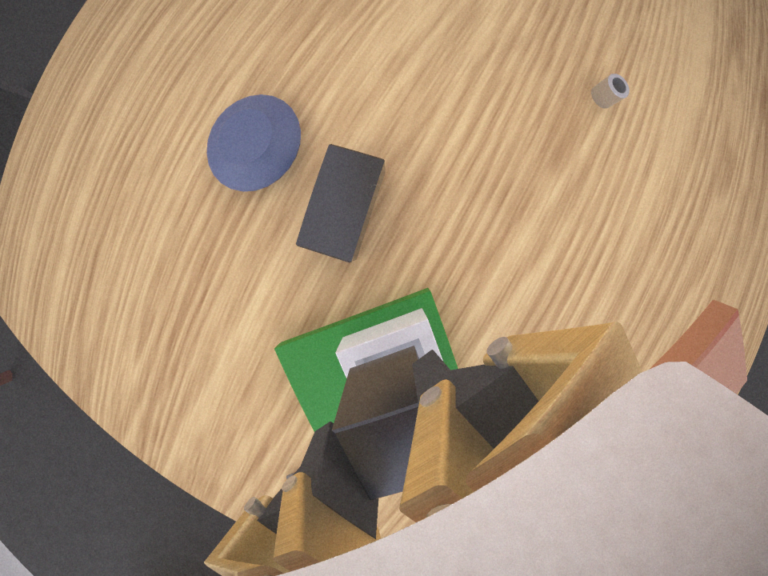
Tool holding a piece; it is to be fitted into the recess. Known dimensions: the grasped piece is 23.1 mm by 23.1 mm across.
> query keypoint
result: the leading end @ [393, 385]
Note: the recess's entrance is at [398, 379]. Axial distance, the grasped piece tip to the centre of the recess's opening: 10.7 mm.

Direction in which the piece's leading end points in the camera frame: [-0.01, -0.11, 0.99]
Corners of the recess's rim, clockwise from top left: [354, 361], [418, 338], [440, 396], [379, 417]
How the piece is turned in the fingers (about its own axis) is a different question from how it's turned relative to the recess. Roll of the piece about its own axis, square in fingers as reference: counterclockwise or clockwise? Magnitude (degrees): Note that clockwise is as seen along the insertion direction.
18 deg clockwise
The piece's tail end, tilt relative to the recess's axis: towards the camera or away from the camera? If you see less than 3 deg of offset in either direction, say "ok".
ok
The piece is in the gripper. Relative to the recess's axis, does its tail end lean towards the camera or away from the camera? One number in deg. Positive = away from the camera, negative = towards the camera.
0
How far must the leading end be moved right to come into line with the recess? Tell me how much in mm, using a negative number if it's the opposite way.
+2
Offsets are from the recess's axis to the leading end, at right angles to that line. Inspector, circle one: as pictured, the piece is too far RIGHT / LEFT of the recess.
Left
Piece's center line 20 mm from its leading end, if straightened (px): [394, 412]
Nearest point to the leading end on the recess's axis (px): [399, 391]
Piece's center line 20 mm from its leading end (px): [395, 412]
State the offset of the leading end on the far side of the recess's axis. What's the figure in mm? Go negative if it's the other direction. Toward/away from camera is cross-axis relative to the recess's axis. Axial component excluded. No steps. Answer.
-2
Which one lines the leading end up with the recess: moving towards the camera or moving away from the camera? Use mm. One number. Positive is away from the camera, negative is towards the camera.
+2
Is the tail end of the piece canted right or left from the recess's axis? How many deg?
0 deg
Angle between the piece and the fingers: 6 deg
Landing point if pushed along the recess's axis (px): [393, 374]
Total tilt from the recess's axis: 0 deg
